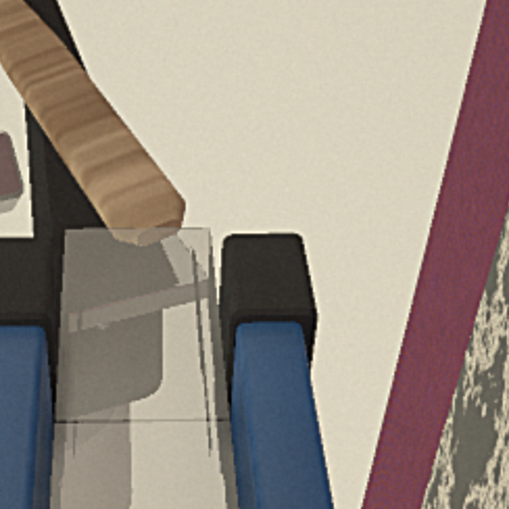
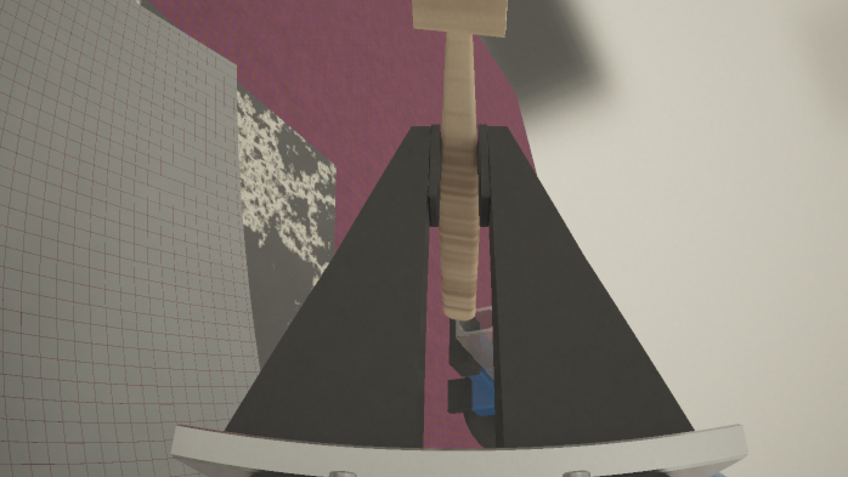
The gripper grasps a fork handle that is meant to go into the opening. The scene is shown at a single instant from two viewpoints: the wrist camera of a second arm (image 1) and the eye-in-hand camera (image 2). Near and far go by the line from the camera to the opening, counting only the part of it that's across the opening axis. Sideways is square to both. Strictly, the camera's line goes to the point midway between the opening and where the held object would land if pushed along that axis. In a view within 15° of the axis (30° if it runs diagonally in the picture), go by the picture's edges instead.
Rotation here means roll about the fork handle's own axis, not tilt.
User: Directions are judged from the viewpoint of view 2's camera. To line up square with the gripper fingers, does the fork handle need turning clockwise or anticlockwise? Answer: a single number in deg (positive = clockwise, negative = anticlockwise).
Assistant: -10
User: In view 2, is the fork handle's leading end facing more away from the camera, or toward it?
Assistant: away
